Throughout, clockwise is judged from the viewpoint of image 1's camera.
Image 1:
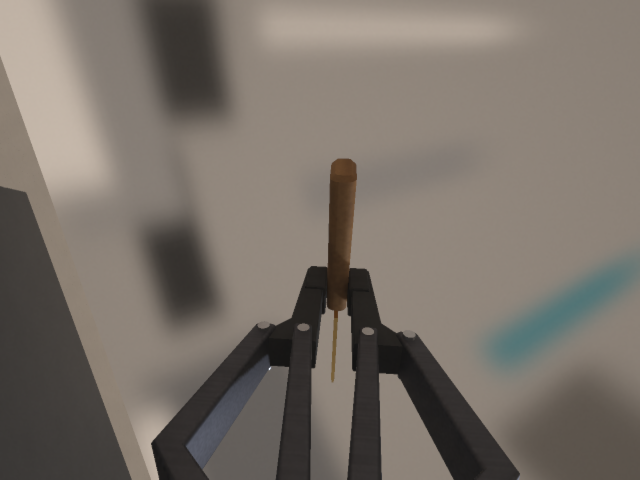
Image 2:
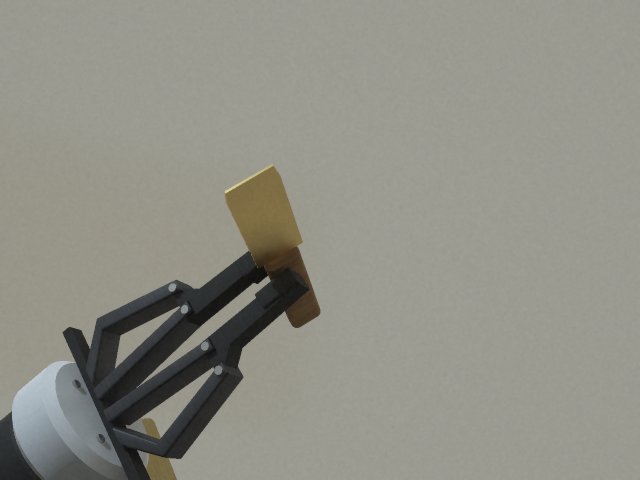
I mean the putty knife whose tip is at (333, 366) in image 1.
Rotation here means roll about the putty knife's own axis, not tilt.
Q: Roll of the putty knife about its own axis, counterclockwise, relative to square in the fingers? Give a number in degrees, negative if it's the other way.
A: 0
